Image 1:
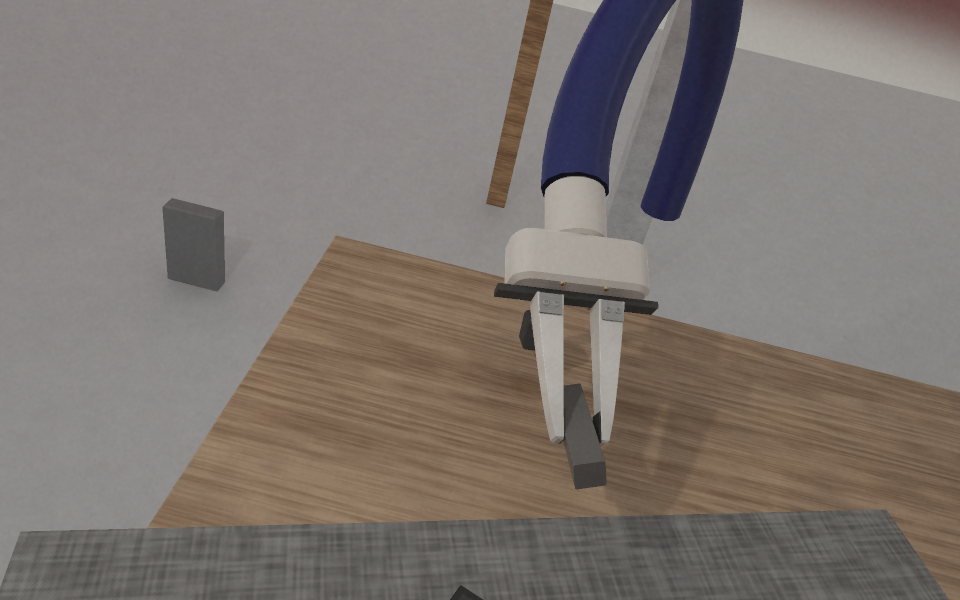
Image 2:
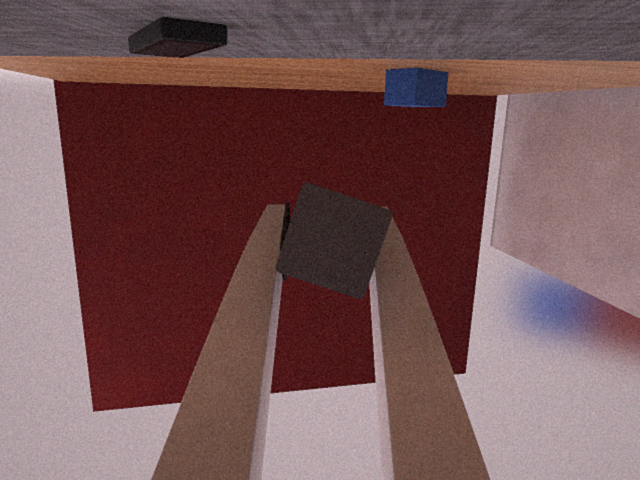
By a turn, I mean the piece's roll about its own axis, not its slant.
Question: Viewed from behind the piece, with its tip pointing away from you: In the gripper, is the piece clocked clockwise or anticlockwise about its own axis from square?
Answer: clockwise

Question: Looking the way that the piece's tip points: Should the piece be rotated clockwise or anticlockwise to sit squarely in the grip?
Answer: anticlockwise
